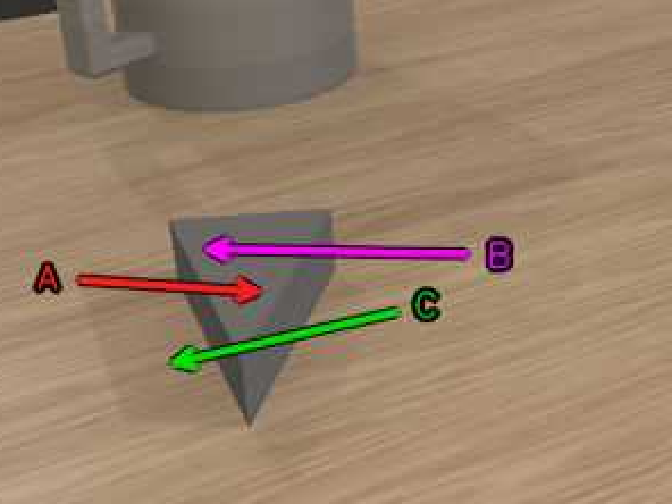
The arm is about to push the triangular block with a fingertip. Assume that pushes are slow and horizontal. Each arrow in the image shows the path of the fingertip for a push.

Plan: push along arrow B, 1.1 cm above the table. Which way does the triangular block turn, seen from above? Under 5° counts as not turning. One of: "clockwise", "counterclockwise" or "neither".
counterclockwise
